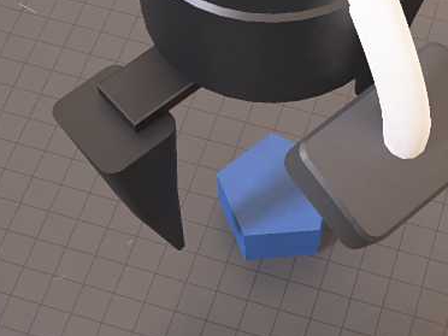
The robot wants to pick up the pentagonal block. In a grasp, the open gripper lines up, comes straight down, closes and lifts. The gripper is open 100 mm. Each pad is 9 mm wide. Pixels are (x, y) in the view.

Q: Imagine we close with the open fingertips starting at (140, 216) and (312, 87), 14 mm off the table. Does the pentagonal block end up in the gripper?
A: No
